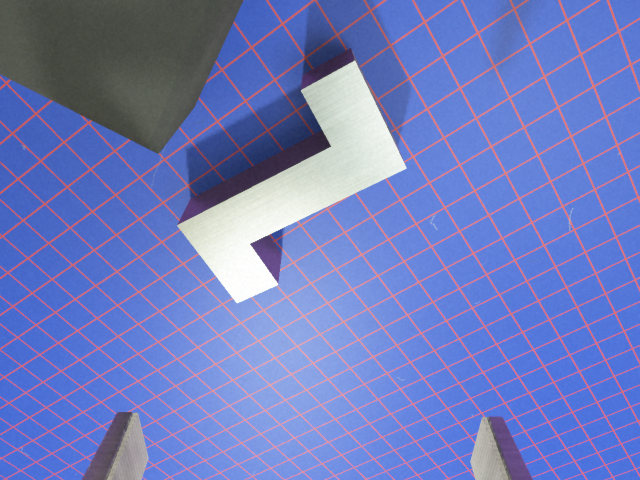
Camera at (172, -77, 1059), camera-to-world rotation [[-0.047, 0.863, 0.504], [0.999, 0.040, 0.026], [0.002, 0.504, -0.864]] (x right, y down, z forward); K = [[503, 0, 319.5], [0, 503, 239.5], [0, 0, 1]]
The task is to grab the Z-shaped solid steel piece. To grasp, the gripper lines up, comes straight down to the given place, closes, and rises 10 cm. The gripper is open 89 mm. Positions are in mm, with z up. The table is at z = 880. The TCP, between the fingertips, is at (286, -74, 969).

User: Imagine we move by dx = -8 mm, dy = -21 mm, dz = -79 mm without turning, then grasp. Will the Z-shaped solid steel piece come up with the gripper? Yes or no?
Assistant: Yes

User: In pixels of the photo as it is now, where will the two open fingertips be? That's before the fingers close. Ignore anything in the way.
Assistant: (149, 251) and (374, 255)

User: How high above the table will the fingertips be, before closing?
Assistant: 9 mm

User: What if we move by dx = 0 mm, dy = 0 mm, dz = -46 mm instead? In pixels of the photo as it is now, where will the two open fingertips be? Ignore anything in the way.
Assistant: (183, 323) and (439, 327)

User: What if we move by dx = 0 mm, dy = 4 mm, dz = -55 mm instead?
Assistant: (202, 307) and (446, 311)

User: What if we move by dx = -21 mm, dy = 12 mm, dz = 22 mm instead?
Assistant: (159, 458) and (580, 463)
